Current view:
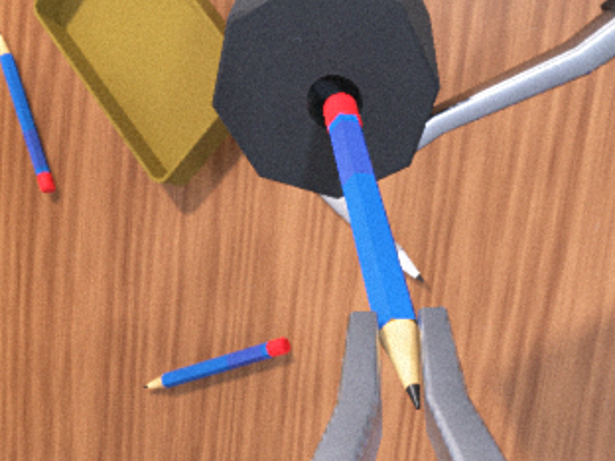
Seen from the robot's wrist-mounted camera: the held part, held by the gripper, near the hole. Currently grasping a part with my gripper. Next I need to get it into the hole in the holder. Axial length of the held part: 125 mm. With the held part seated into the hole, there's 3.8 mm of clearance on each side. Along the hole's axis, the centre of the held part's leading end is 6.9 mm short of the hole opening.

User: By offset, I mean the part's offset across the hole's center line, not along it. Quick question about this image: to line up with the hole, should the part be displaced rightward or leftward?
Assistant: It should be displaced leftward.
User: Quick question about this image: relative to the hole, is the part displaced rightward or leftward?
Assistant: It's displaced rightward.
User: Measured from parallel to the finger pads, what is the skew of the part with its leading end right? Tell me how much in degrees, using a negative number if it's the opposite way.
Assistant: -8
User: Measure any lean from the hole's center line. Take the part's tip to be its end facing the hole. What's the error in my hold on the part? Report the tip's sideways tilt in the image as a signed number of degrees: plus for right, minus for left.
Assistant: -10°
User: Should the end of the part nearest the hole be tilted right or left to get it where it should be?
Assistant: right
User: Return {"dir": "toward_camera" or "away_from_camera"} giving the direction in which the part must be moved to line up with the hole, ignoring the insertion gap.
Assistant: {"dir": "away_from_camera"}
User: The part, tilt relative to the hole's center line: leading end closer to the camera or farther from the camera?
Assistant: closer
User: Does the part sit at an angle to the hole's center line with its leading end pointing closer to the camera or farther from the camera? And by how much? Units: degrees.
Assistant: closer, 3°
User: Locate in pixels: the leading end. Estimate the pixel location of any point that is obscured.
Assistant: [340, 108]
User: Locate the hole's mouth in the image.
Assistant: [334, 103]
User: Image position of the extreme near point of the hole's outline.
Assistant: [337, 75]
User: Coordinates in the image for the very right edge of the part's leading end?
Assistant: [353, 108]
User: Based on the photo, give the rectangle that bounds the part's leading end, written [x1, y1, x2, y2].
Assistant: [326, 95, 353, 120]
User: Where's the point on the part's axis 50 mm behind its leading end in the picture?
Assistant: [363, 198]
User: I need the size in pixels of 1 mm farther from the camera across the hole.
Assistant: 3.1
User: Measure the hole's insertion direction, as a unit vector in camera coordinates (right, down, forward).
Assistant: [0.01, -0.68, 0.73]
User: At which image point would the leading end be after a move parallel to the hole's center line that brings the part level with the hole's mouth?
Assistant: [340, 99]
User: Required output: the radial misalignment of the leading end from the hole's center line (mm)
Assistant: 2 mm
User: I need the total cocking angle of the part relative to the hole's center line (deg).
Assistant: 10°
